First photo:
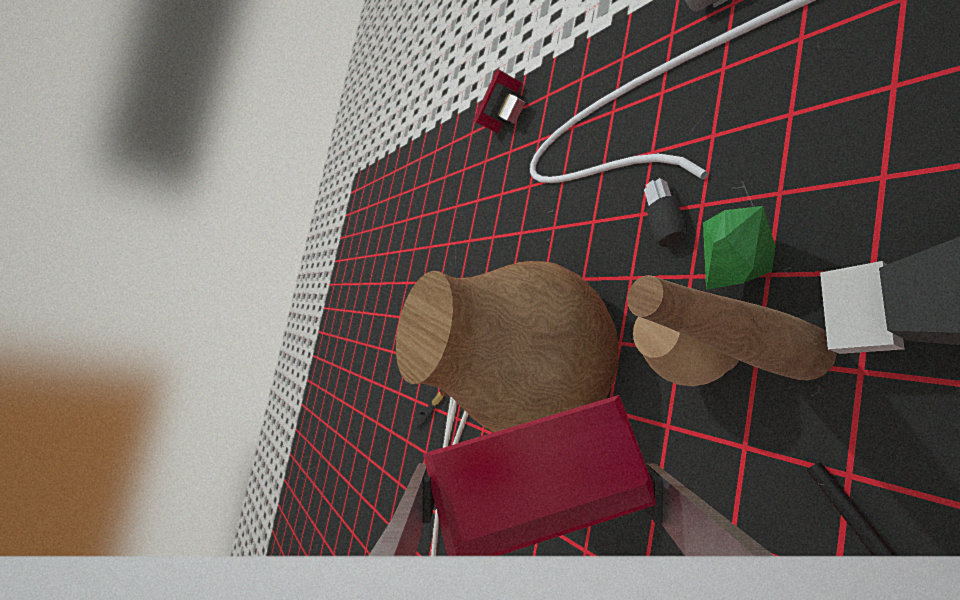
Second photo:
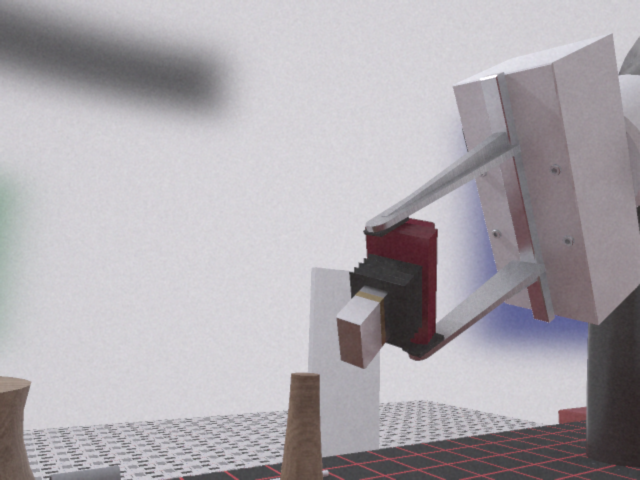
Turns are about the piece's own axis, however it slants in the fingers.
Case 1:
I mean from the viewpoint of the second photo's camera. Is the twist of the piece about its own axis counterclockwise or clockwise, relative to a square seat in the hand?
clockwise
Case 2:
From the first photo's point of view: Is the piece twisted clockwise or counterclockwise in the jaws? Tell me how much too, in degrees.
16° counterclockwise
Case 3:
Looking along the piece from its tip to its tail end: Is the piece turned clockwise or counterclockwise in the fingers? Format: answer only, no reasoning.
clockwise
